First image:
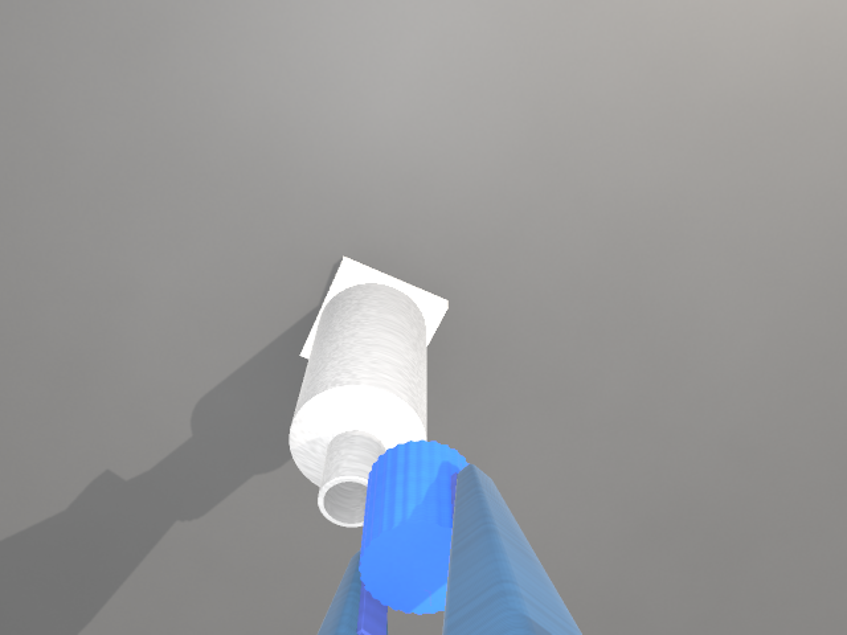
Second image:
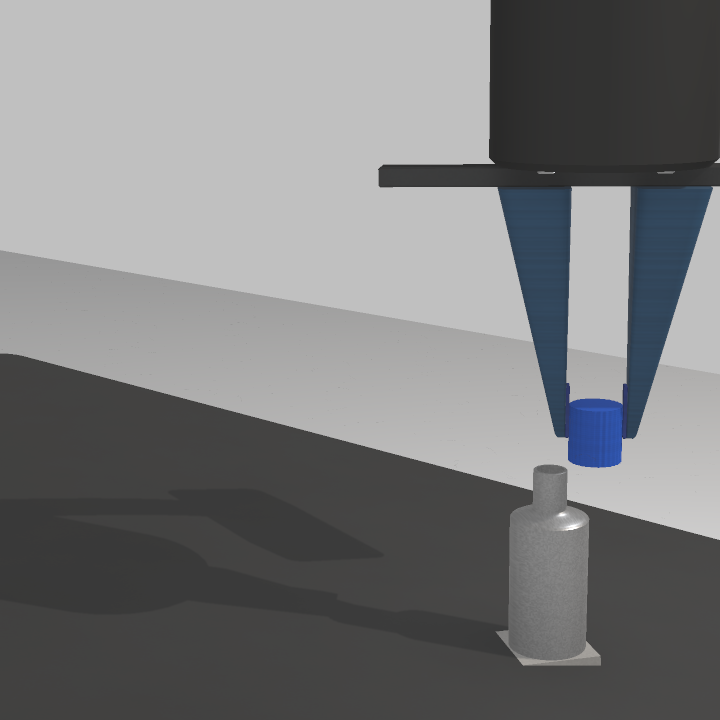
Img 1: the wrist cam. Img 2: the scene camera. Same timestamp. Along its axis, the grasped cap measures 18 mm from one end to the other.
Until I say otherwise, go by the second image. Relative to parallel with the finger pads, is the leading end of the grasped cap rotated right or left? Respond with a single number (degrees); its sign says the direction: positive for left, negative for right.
0

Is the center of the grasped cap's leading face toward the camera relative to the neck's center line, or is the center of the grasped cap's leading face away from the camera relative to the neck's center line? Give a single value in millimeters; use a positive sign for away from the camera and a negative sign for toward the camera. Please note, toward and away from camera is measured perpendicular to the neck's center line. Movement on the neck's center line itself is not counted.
-2.3

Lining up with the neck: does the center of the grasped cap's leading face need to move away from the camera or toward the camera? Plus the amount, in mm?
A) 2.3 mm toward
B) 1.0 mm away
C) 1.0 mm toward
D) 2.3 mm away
D

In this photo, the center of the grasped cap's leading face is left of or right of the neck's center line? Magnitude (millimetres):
right, 13.7 mm

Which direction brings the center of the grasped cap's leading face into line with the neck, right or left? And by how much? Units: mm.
left, 13.7 mm
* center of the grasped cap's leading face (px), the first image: [421, 483]
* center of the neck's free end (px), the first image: [350, 503]
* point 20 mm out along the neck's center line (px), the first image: [337, 598]
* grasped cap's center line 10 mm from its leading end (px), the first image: [421, 529]
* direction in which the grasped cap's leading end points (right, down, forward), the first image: [0.00, -0.45, 0.89]
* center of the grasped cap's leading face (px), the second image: [594, 459]
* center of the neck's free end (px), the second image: [550, 469]
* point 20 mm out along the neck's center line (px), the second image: [551, 408]
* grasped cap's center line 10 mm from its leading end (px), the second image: [595, 429]
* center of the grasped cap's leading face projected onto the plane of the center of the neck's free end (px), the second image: [594, 473]
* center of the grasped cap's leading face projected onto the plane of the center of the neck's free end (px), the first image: [421, 466]
